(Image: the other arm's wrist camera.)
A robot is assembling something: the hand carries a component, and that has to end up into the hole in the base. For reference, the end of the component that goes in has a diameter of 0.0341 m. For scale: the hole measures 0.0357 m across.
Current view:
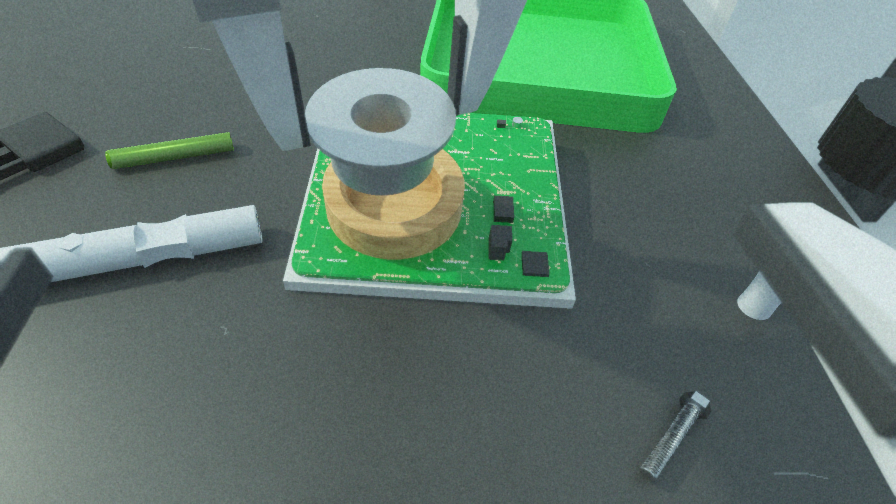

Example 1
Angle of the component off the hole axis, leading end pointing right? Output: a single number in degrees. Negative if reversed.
0.0
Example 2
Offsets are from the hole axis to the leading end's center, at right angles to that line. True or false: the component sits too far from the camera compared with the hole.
False
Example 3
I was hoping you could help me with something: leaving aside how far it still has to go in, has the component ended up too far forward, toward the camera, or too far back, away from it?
forward
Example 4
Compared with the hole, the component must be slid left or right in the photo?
Right
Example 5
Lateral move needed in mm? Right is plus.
4 mm
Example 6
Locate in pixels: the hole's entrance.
(394, 181)
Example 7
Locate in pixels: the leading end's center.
(382, 158)
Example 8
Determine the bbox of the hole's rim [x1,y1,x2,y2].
[345, 148, 442, 218]
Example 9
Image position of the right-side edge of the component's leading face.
(433, 157)
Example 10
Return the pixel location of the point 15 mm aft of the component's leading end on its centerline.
(381, 122)
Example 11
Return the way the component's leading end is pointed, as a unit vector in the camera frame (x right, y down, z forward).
[-0.05, 0.60, 0.80]
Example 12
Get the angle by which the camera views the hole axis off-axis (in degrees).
44.4°
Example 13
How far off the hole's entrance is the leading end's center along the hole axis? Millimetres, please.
17 mm
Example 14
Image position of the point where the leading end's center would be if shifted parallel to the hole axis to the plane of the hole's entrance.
(384, 192)
